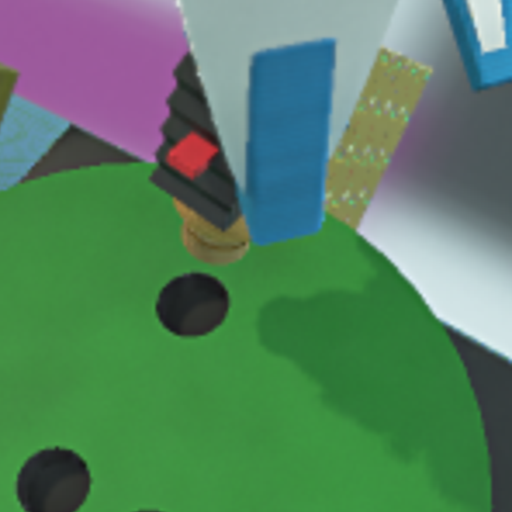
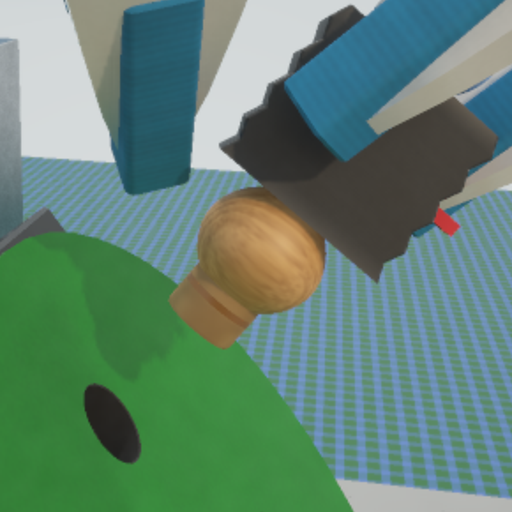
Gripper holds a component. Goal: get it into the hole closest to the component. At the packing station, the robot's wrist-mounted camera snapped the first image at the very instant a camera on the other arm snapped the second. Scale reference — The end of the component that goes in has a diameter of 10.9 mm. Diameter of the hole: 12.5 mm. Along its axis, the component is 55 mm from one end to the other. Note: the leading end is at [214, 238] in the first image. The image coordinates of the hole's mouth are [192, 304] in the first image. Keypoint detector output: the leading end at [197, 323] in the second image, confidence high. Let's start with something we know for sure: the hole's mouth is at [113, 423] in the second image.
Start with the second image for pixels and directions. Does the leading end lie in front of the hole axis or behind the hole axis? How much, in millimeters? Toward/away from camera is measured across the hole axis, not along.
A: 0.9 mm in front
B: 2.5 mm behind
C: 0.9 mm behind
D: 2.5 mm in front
B

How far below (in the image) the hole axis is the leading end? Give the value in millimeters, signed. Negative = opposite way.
-5.7

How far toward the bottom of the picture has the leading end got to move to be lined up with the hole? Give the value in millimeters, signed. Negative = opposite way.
5.7

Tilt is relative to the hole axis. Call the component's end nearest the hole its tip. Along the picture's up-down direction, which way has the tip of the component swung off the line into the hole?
Downward

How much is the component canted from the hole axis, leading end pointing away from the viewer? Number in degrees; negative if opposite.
-8

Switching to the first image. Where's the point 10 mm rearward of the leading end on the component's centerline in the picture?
[227, 198]

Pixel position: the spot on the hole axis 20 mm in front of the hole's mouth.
[174, 243]

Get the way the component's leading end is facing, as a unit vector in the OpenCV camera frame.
[-0.24, 0.46, 0.86]

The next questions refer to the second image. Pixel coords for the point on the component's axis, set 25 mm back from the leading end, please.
[319, 183]

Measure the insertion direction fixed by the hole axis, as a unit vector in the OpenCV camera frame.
[-0.79, 0.49, 0.38]

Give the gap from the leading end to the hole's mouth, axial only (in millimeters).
17.9 mm

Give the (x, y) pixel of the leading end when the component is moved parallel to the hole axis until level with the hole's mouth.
[99, 385]

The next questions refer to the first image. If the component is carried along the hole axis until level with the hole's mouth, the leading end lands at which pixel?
[227, 293]

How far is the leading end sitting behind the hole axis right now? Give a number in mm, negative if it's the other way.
0.3

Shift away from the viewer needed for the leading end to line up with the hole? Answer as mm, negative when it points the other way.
-0.3
